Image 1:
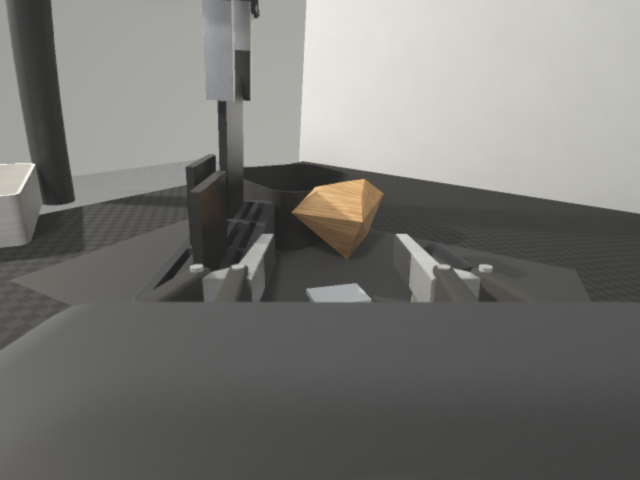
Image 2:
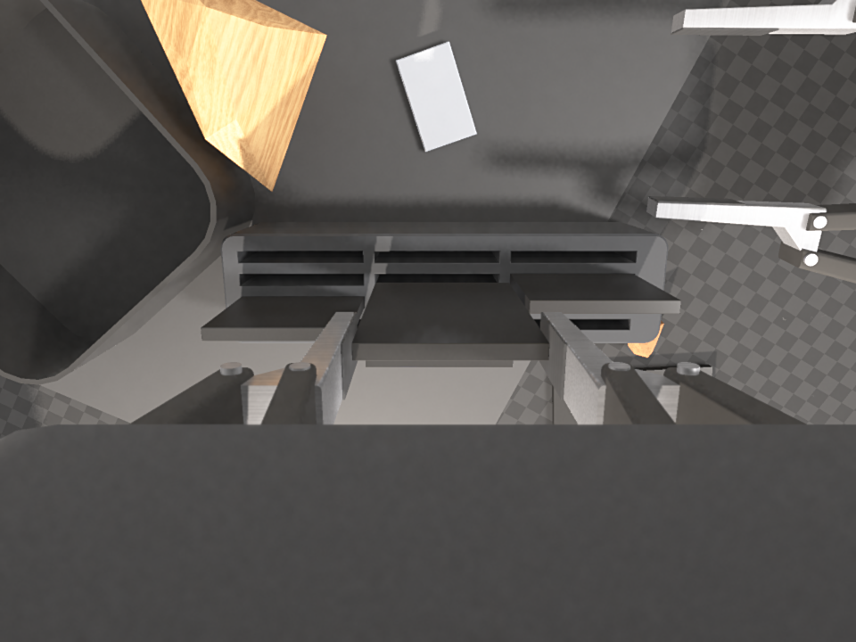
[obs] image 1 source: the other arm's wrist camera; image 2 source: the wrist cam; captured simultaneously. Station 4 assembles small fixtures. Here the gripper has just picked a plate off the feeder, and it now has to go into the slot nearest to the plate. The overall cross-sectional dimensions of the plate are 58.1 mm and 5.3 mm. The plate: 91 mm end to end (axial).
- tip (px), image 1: (233, 207)
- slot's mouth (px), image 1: (233, 233)
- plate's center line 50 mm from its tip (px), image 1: (232, 138)
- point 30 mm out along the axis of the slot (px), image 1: (233, 195)
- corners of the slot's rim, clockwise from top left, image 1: (237, 221), (243, 221), (229, 247), (221, 246)
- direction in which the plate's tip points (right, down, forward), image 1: [-0.07, 0.93, 0.35]
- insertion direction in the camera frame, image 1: [-0.07, 0.93, 0.35]
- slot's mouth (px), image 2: (436, 279)
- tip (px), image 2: (442, 288)
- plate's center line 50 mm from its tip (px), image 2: (445, 317)
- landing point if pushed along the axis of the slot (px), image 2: (440, 279)
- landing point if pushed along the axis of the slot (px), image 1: (233, 233)
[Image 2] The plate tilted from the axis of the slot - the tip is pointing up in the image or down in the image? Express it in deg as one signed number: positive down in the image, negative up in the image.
0
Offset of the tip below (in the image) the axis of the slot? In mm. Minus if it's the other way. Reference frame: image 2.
-0.4
